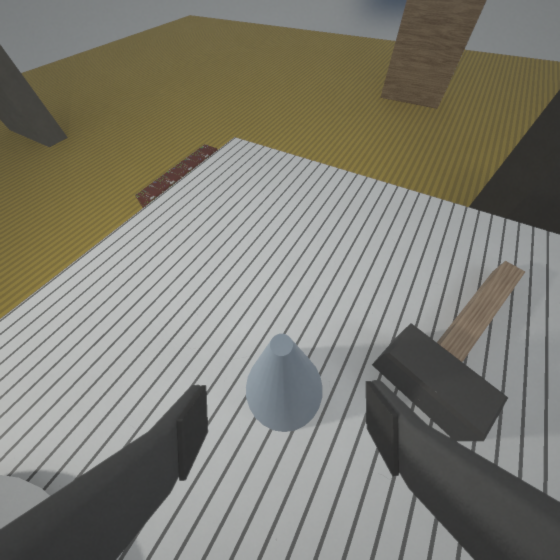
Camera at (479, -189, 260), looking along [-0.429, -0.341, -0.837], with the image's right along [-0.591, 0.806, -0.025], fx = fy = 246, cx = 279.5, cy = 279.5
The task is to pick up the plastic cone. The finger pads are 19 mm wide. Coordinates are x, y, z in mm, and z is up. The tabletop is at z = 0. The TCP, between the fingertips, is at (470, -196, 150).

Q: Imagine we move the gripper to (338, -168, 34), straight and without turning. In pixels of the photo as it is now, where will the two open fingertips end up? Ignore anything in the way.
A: (356, 319) and (420, 317)

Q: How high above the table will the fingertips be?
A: 34 mm

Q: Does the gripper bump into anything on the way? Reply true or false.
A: true

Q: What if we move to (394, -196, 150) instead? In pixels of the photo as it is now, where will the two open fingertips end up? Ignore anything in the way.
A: (310, 278) and (428, 275)

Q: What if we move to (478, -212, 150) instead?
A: (168, 400) and (322, 396)

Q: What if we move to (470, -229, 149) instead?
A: (157, 360) and (297, 357)

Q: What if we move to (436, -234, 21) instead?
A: (242, 364) and (308, 362)
